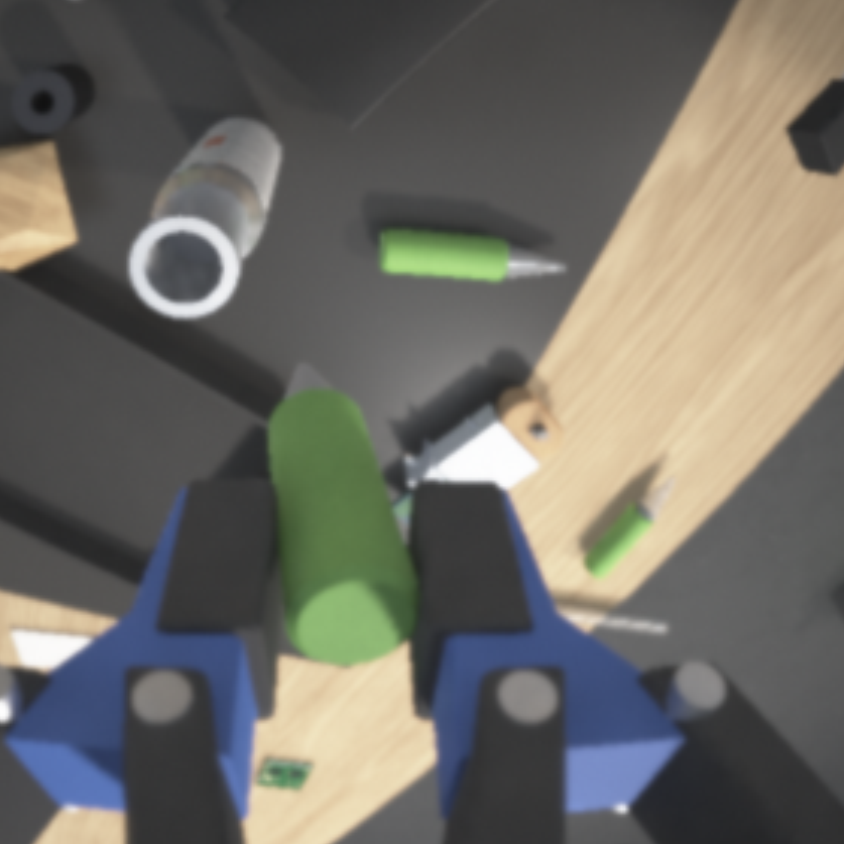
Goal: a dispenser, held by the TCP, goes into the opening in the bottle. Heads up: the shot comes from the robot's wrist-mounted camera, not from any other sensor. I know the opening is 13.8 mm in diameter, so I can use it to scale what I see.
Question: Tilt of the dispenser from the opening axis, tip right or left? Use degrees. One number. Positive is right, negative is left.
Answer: -4
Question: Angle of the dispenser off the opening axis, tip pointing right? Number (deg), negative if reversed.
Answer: -4
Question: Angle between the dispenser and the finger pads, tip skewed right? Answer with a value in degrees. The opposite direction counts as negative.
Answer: -7
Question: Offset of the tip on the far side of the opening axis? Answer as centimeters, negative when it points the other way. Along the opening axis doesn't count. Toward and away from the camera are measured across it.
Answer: 0.76
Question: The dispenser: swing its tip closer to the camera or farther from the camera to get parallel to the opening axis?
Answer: Closer
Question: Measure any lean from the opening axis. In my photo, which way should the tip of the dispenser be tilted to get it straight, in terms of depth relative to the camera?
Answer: Toward the camera
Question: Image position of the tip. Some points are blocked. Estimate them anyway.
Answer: (303, 368)
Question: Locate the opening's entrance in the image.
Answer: (183, 268)
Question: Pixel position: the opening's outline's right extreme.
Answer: (222, 275)
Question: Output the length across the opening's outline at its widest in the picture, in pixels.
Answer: 80
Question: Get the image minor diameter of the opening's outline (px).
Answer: 73
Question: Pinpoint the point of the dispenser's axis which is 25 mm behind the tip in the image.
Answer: (319, 445)
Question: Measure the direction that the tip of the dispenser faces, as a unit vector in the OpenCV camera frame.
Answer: [-0.13, -0.60, 0.79]
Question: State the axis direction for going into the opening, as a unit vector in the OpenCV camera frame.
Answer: [-0.03, -0.69, 0.73]
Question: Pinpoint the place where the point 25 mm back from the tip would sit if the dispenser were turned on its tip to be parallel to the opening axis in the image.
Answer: (300, 462)
